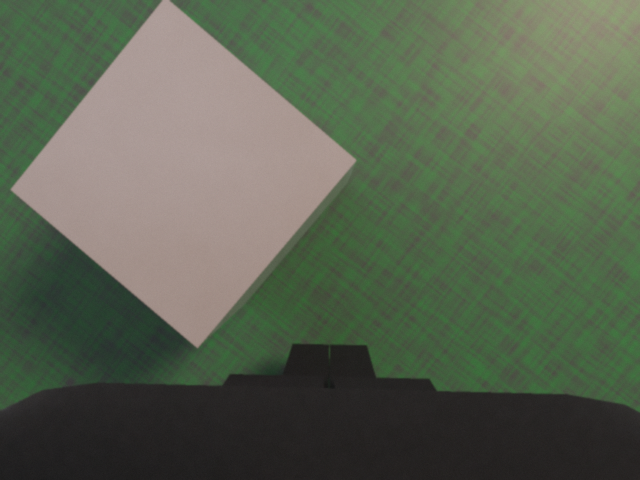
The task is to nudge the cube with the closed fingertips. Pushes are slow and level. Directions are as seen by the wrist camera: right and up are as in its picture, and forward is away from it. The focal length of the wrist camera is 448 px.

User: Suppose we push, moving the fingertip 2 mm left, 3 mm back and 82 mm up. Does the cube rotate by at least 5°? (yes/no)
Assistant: yes
